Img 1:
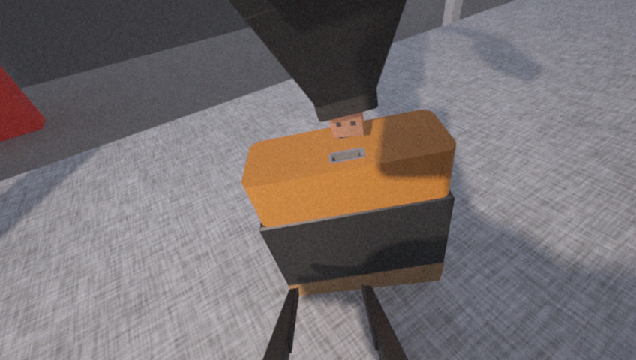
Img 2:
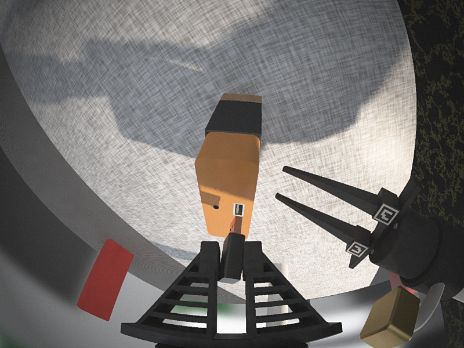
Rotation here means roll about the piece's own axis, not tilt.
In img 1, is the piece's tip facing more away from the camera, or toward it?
Away

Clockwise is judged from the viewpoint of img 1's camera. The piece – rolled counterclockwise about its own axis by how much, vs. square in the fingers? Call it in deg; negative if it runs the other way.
-14

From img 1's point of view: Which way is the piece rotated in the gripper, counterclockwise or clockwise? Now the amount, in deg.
Clockwise, 14 deg

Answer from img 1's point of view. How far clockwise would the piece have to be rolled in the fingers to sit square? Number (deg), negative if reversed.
-14

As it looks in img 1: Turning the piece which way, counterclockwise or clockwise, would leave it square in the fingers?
Counterclockwise
